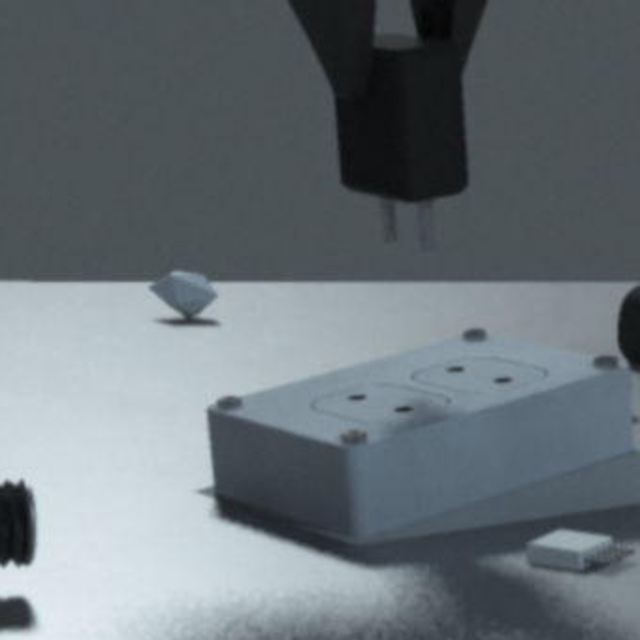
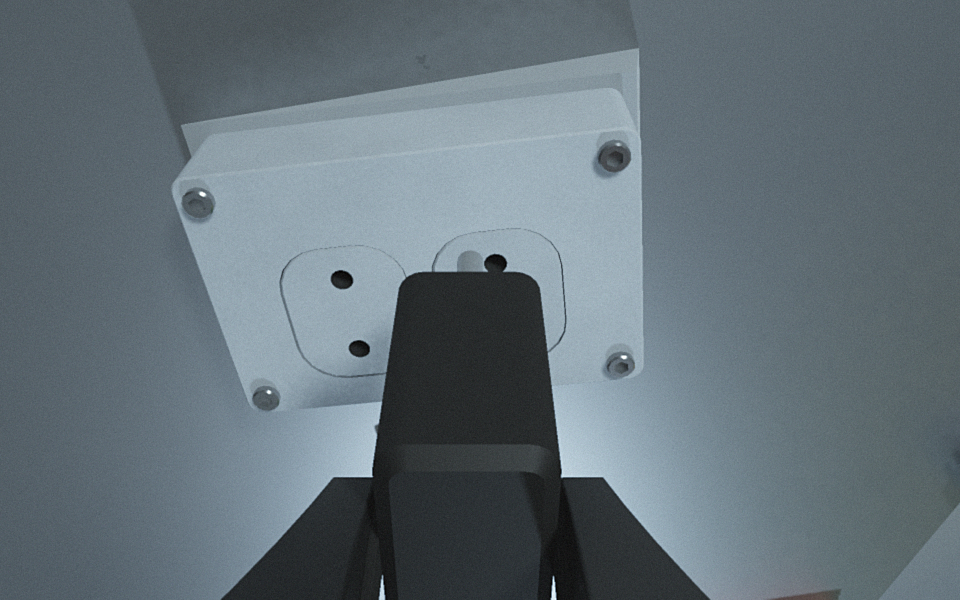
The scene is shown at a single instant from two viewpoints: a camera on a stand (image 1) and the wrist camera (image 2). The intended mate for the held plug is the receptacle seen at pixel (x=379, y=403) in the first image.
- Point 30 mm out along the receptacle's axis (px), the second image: (330, 403)
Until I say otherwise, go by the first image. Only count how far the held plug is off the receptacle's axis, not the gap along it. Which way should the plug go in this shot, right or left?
It should go left.
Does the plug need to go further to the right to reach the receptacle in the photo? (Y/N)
N
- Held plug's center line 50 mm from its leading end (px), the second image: (467, 536)
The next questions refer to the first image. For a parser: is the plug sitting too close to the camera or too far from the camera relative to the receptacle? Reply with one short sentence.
It is too far from the camera.
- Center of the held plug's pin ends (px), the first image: (408, 247)
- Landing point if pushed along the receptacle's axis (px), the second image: (471, 218)
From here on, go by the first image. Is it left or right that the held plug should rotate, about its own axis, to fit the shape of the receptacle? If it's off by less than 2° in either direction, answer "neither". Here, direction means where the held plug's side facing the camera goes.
Right
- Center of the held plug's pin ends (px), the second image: (470, 306)
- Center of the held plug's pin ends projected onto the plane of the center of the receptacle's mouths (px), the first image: (417, 366)
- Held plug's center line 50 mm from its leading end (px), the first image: (394, 59)
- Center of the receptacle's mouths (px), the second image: (350, 315)
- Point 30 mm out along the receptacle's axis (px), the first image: (370, 289)
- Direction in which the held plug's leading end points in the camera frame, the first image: [0.09, 0.95, 0.30]
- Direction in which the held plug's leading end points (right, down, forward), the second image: [0.00, -0.55, 0.83]
